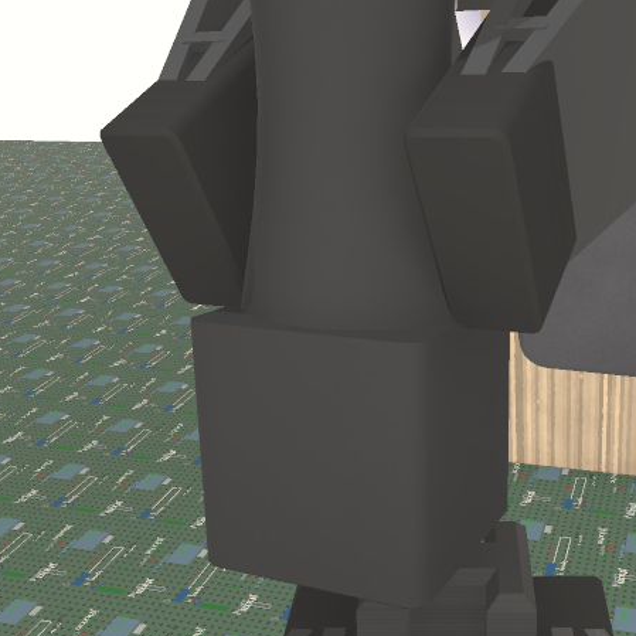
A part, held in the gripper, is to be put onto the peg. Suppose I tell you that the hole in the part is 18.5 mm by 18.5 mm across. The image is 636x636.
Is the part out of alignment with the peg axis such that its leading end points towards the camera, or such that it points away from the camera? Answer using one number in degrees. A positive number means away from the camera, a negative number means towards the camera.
-2
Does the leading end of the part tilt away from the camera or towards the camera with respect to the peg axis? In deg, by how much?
towards, 2 degrees
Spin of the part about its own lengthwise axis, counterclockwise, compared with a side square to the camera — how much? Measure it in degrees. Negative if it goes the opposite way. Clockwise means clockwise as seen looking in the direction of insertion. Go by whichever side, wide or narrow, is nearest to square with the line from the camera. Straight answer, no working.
-29
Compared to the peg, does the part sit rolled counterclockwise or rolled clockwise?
clockwise
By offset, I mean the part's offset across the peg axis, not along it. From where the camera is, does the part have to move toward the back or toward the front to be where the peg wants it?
front
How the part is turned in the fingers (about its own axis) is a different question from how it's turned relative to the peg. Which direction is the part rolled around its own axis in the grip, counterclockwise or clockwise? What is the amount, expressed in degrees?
0 degrees
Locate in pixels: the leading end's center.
[367, 534]
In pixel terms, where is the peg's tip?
[448, 554]
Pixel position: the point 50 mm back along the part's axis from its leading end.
[352, 26]
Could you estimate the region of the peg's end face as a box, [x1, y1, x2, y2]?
[370, 521, 522, 593]
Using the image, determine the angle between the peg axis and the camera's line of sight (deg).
61 degrees
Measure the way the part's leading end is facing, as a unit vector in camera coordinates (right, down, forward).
[0.00, 0.97, 0.24]
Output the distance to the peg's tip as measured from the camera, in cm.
9.5 cm
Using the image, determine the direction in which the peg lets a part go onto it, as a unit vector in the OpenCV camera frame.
[0.00, 0.96, 0.27]
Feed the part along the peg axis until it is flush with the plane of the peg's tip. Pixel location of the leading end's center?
[367, 550]
